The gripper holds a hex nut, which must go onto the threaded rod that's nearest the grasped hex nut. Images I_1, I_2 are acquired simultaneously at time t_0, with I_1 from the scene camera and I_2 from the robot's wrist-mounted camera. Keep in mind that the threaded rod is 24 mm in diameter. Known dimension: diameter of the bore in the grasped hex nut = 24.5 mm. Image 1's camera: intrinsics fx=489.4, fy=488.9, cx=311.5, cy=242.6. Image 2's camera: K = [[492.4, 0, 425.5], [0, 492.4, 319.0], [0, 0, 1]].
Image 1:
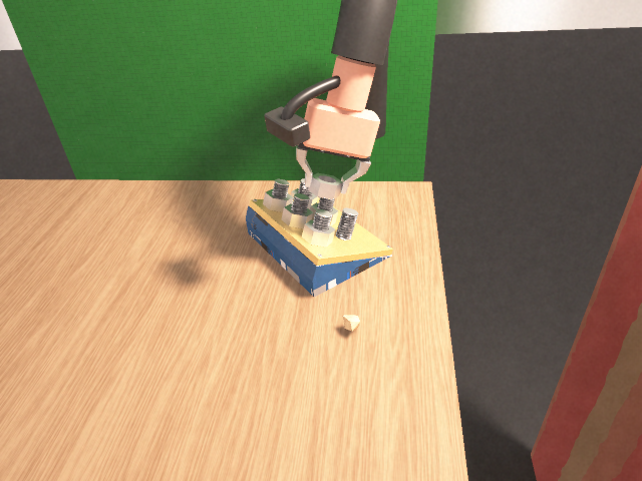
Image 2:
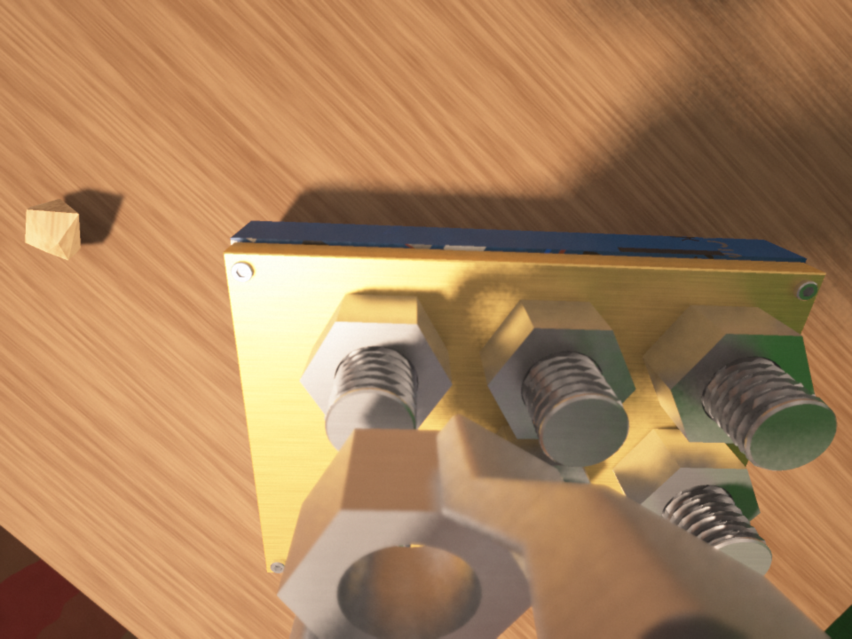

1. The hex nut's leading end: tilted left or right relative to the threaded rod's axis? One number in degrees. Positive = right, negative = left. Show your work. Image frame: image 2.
Leading end at (410, 504)
20 mm back along its center line: (409, 594)
If it were straight, that would be at (409, 595)
The difference has a component of 0.4 px left
At about 5.89 px/mm, that's 0.4 / 5.89 = 0.1 mm
Its back end leans asin(0.1 / 20) = 0° that way
Final answer: 0
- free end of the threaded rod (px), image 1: (324, 212)
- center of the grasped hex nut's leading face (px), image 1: (323, 193)
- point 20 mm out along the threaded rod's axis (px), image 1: (327, 199)
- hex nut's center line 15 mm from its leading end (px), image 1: (326, 182)
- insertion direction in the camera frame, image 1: [-0.23, 0.88, 0.42]
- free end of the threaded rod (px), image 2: (370, 429)
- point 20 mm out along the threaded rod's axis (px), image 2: (362, 487)
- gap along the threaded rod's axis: 24.9 mm
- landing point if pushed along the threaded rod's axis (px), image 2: (411, 428)
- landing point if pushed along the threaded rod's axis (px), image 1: (319, 209)
